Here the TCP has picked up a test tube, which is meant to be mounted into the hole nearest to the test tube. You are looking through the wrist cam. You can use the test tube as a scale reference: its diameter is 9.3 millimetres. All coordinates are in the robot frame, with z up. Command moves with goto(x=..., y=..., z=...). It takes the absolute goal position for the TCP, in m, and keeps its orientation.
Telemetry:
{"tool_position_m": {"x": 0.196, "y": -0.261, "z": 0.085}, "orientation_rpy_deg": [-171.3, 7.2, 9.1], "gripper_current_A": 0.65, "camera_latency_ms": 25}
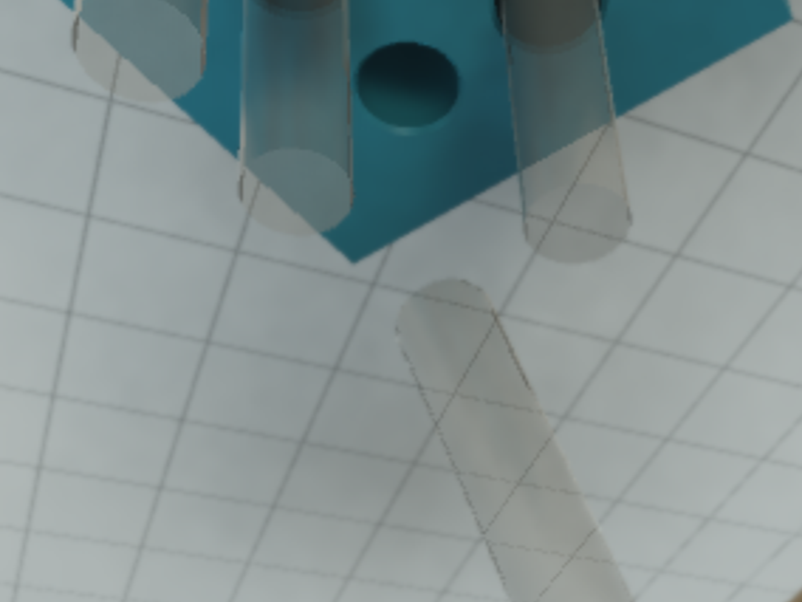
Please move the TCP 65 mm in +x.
goto(x=0.261, y=-0.261, z=0.085)
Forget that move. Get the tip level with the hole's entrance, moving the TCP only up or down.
goto(x=0.196, y=-0.261, z=0.056)
